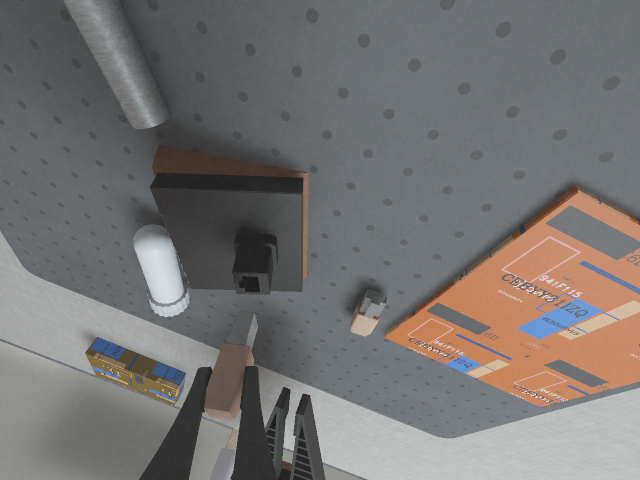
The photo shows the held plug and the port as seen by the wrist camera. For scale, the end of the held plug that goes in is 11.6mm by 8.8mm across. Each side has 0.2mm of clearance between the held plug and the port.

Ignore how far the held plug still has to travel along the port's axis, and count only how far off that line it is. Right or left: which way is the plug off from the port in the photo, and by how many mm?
Right, 1.5 mm
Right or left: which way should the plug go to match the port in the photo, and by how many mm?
Left, 1.5 mm
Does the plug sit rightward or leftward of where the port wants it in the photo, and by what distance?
Rightward, 1.5 mm
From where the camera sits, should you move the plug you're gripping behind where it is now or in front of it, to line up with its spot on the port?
In front
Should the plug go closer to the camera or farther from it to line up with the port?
Closer
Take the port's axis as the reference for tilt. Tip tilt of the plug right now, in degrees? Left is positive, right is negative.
-7°
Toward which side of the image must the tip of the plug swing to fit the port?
Left
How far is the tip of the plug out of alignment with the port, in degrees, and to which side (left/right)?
7 degrees, right
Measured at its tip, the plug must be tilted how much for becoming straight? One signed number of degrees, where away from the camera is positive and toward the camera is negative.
+2°
